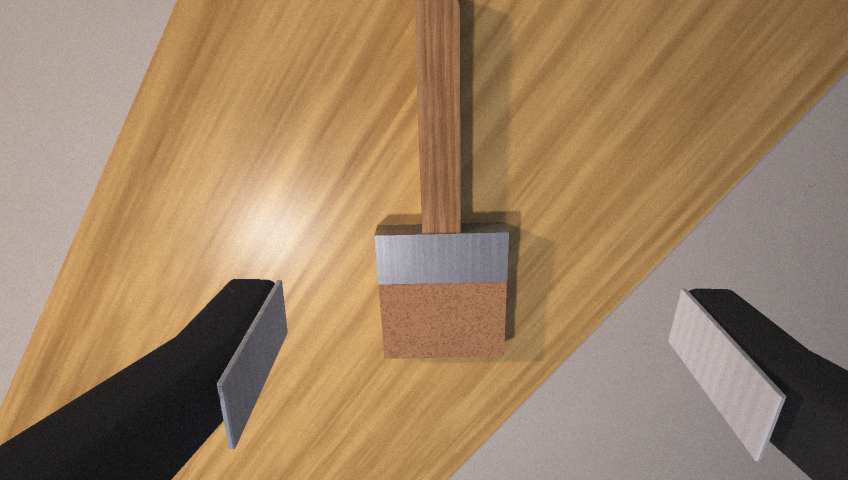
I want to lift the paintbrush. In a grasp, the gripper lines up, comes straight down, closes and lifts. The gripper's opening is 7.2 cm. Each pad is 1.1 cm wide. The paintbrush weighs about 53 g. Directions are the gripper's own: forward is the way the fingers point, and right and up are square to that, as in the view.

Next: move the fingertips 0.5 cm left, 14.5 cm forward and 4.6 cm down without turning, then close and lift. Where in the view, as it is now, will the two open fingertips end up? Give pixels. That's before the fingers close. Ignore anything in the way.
[363, 231] and [511, 234]

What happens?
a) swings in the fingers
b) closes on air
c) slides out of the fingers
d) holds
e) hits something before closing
d
